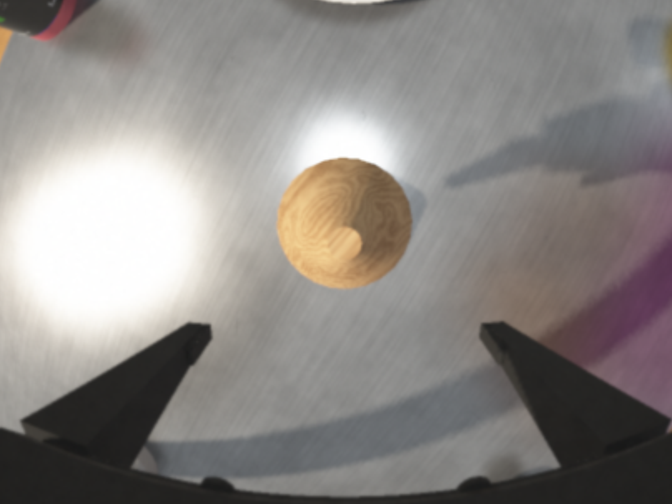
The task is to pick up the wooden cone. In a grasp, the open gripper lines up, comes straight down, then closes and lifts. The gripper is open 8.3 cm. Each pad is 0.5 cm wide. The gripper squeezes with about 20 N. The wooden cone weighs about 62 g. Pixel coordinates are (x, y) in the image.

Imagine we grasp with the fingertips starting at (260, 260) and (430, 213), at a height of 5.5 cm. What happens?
The fingers miss it, and close on air.
